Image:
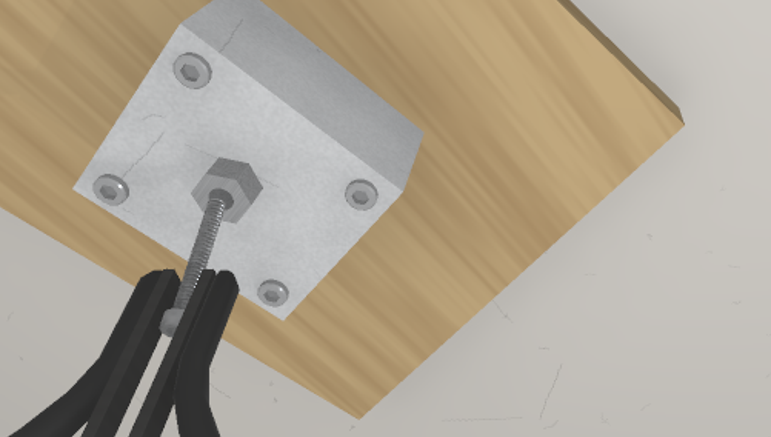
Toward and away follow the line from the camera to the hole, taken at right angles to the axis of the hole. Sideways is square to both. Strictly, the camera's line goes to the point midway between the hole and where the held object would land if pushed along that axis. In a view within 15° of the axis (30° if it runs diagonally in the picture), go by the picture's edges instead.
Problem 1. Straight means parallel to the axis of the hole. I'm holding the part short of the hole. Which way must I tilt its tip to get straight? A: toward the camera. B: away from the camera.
B
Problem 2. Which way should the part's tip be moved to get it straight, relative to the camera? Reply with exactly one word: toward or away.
away
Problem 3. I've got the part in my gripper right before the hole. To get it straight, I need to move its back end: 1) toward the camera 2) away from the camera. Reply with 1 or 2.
1
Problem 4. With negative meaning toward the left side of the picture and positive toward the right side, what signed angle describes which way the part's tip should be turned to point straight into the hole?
+14°
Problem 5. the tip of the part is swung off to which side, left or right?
left
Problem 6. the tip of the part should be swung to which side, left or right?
right
